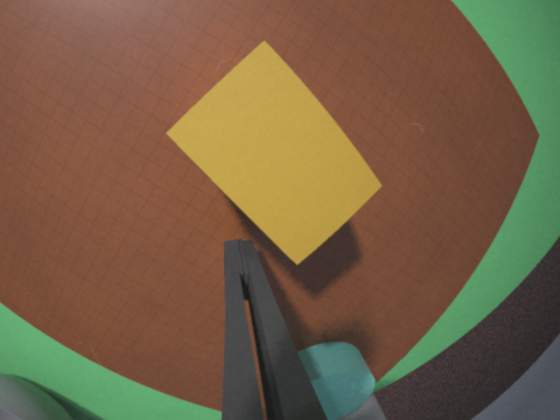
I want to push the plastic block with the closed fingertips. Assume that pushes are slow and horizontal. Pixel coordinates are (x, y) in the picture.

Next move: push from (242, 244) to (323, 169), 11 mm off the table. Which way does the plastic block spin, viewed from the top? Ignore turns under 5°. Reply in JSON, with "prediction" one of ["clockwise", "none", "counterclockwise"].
{"prediction": "counterclockwise"}
